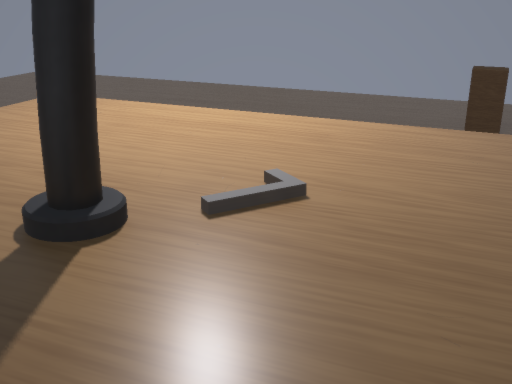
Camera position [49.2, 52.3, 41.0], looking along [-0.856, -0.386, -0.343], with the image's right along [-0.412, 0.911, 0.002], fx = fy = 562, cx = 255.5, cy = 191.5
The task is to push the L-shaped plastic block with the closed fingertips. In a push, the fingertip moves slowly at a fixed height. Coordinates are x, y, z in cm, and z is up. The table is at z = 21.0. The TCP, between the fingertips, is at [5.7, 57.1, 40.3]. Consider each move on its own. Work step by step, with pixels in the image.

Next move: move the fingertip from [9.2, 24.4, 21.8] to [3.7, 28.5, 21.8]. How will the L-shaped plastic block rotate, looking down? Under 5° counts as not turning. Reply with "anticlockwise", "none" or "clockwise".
Center of mass: [262, 191]
Path: [158, 209] to [225, 197]
The line of the push goes through the center of mass.
That leaves almost no lever to turn it.
Answer: none

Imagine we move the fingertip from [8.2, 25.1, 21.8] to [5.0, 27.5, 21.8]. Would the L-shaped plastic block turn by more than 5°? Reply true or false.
Center of mass: [262, 191]
Path: [170, 207] to [209, 200]
The line of the push goes through the center of mass.
That leaves almost no lever to turn it.
Answer: false

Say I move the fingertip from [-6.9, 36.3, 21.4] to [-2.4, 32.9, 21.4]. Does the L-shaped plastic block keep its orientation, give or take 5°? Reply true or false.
Center of mass: [262, 191]
Path: [334, 179] to [290, 187]
Looking along the push, its line passes 0.1 cm right of the center of mass.
That leaves almost no lever to turn it.
Answer: true
